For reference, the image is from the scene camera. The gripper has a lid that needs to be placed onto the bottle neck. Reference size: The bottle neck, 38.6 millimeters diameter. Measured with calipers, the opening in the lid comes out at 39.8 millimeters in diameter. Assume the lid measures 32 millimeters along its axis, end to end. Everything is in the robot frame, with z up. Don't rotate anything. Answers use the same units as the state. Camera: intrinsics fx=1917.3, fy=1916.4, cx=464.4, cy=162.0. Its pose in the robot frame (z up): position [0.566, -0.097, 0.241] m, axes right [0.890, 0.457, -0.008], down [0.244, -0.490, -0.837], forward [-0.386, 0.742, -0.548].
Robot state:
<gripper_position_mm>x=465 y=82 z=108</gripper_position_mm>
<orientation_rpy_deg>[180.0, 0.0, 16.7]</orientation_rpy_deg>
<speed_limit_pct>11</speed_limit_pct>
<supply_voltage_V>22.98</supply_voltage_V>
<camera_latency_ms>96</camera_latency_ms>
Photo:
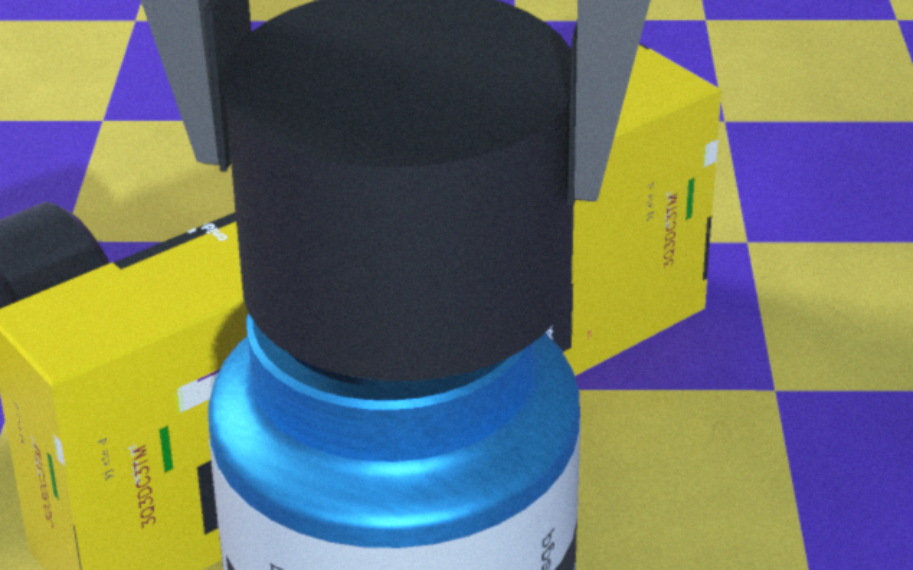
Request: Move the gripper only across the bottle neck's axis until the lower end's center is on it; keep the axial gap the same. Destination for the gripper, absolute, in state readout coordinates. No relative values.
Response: x=463 y=81 z=108
